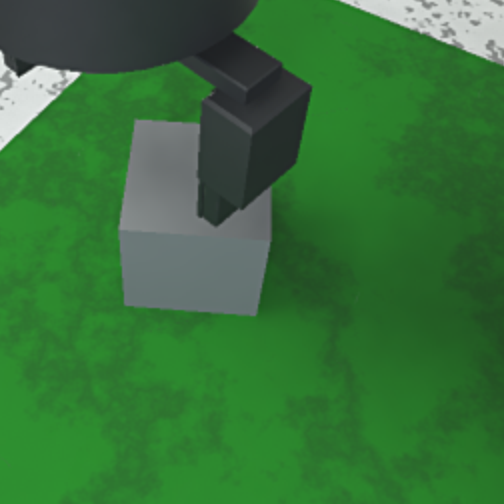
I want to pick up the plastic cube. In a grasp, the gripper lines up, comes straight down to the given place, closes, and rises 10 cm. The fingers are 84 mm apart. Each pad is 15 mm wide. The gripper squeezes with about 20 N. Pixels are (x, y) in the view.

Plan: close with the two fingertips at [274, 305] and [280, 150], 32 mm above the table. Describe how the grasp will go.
It's held firmly, and lifts cleanly.
